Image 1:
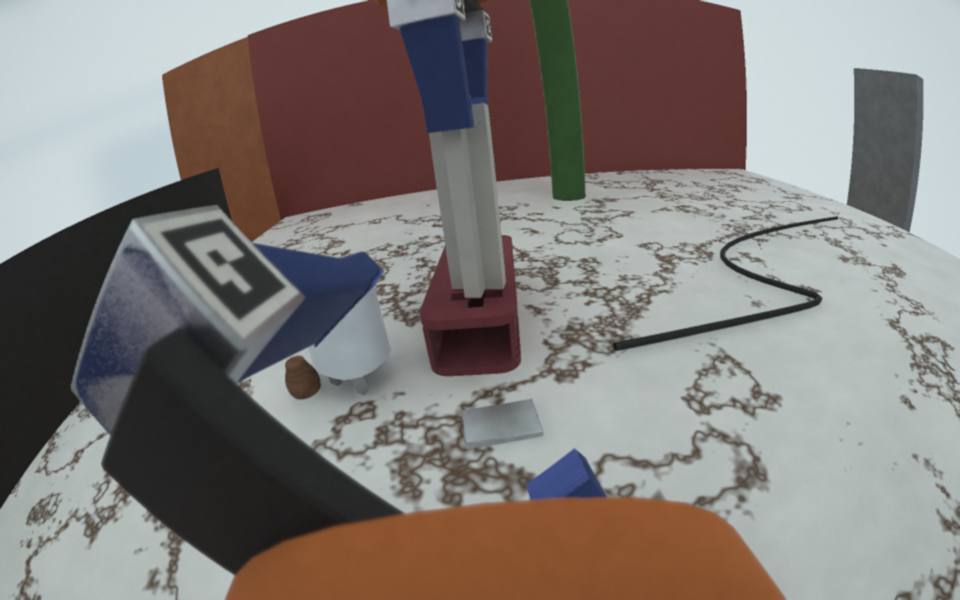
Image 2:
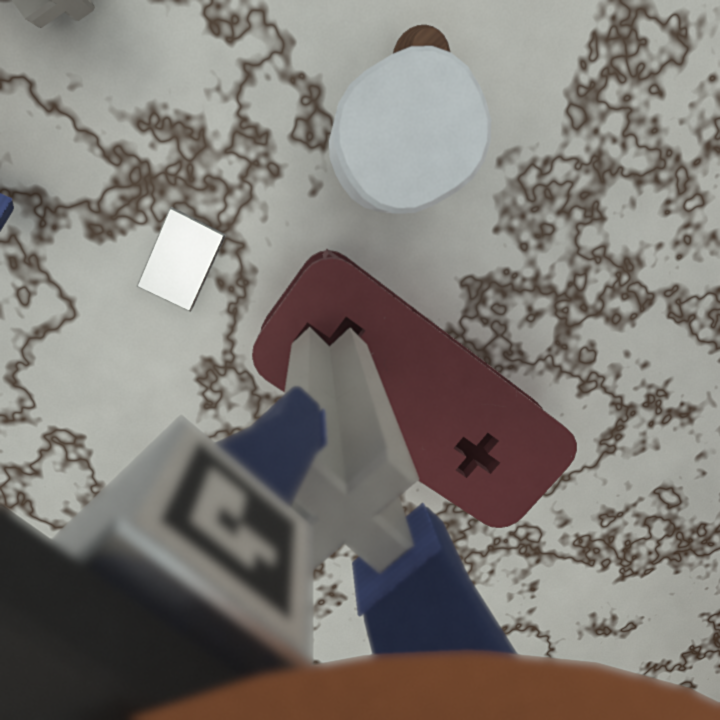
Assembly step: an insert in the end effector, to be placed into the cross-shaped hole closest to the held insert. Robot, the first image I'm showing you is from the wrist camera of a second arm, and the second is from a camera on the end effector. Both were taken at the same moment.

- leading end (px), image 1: (479, 287)
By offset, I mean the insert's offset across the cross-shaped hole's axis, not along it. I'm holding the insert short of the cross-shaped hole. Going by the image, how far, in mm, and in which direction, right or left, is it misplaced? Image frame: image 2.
1.5 mm, left
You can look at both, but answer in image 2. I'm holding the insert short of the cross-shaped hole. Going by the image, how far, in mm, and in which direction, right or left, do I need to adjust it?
1.5 mm, right
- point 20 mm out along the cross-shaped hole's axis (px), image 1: (472, 262)
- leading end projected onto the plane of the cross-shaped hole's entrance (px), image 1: (480, 295)
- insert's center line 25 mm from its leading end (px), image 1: (474, 245)
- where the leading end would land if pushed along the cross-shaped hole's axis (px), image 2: (328, 358)
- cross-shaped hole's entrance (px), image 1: (476, 295)
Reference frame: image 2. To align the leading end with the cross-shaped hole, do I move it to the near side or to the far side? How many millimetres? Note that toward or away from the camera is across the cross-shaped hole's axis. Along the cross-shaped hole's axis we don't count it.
1.4 mm to the near side
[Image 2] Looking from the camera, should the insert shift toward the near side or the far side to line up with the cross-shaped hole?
Near side
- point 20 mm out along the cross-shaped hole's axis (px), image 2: (334, 370)
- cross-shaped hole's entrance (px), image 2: (332, 354)
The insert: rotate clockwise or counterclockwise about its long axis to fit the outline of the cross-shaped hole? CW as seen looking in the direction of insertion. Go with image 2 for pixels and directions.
counterclockwise
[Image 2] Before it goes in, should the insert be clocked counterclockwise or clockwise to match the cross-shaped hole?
counterclockwise
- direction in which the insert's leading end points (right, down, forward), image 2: [-0.09, -0.29, 0.95]
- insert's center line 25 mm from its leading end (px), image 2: (331, 385)
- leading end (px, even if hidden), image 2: (329, 362)
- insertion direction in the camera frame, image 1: [0.11, 0.89, 0.45]
